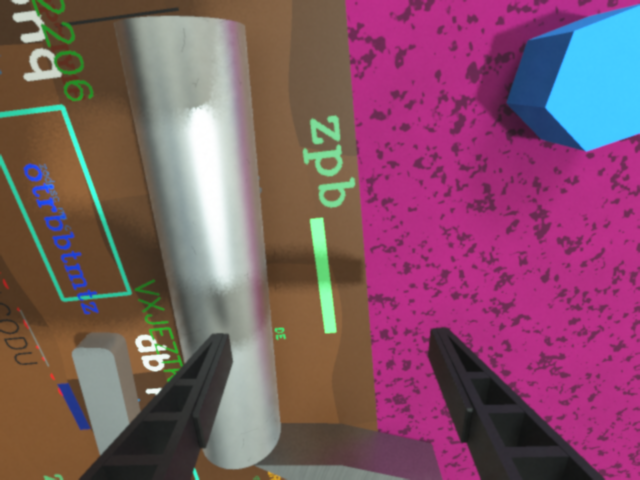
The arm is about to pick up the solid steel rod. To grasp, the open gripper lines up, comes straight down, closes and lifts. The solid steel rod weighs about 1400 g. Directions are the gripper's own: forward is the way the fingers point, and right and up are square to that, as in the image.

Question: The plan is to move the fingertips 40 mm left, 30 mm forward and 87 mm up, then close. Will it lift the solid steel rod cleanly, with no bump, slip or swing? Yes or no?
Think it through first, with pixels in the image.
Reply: Open fingertips: (90, 61) and (295, 53)
Their height above the table: 17 mm
Way in: clear.
The fingers overlap it by 20 mm from their tips.
Width at the pads: 36 mm
Once gripped, the pads press on it head-on.
Weight: about 1400 g
Center of mass: (218, 275), 76 mm horizontally from the middle of where it's gripped
That's more twist than the pads can resist.
Answer: No
